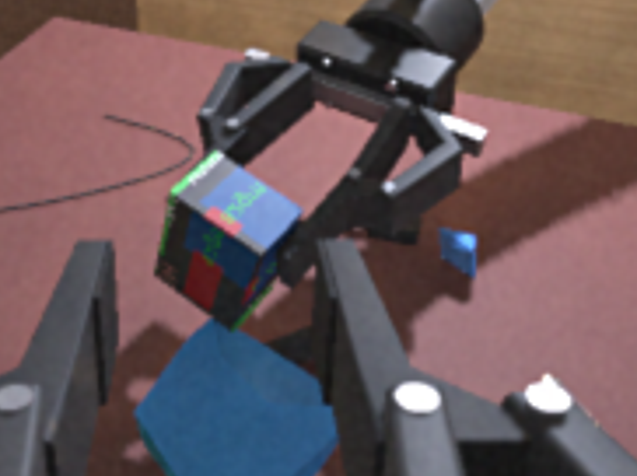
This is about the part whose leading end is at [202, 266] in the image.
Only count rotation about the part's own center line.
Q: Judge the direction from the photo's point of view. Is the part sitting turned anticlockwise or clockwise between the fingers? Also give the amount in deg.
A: clockwise, 15.4°
